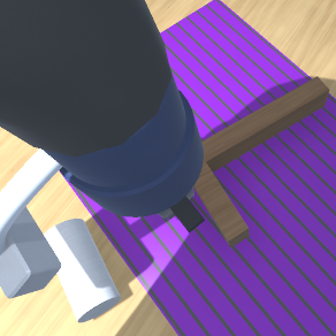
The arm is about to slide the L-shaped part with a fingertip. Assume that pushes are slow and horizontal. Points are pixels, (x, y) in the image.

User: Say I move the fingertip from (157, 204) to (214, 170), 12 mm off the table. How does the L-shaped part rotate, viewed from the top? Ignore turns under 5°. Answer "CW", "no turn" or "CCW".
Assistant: no turn
